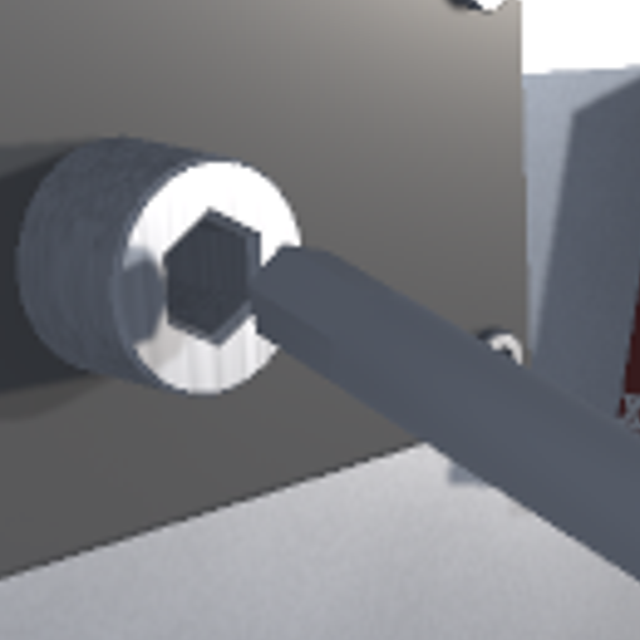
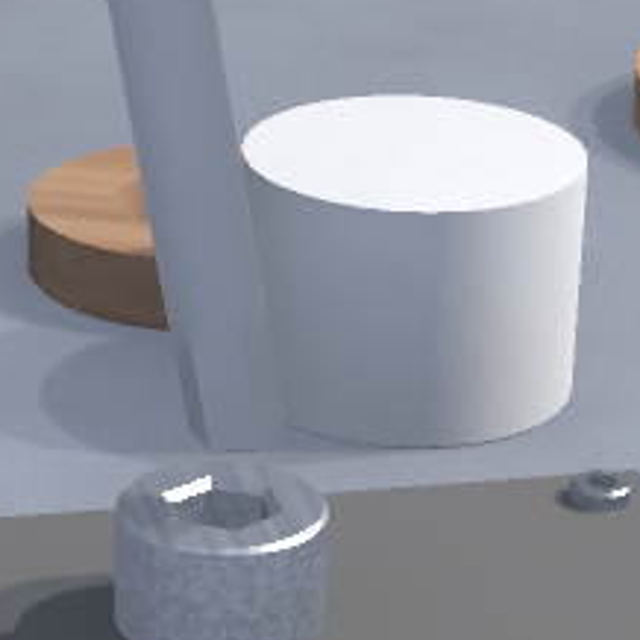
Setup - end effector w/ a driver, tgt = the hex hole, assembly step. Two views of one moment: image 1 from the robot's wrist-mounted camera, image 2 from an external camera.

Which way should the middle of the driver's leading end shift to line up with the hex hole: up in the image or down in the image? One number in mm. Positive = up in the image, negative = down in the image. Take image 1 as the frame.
0
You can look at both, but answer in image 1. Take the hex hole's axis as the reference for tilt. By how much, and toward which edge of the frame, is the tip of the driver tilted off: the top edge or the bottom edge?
11.7° toward the top edge
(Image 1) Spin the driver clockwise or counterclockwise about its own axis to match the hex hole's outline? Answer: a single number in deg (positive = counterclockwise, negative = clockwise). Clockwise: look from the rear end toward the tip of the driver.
-13.8
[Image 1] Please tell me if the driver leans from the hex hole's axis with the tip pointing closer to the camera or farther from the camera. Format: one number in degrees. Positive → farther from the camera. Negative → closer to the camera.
8.3
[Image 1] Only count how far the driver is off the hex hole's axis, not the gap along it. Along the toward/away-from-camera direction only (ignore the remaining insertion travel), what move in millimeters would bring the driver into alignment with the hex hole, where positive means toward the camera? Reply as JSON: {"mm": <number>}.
{"mm": 1}
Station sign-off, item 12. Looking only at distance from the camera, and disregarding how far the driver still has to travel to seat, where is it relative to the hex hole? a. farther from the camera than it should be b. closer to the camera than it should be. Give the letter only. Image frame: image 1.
a
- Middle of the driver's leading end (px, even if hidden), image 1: [289, 290]
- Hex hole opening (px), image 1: [214, 278]
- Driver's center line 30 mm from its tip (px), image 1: [578, 468]
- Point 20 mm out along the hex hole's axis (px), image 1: [447, 332]
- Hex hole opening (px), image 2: [222, 503]
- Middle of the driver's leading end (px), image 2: [237, 430]
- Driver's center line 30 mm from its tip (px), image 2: [170, 60]
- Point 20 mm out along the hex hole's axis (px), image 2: [228, 242]
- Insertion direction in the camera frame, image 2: [-0.01, 0.90, 0.44]
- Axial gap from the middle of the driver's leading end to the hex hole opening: 6 mm
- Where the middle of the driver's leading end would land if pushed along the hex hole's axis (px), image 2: [236, 502]
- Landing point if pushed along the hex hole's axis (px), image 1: [227, 275]
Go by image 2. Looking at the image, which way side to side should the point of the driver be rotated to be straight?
Left
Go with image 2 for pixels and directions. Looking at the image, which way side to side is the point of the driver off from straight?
Right
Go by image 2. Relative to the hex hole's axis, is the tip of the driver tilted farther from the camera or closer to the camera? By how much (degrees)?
Farther, 10.6 deg
